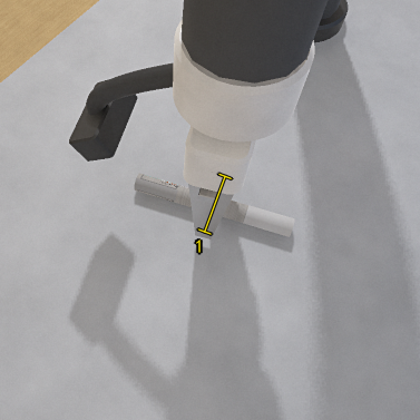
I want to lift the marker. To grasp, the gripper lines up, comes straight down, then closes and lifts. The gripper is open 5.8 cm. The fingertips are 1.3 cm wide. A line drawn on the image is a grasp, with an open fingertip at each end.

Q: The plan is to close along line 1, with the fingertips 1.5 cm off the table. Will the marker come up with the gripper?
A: No
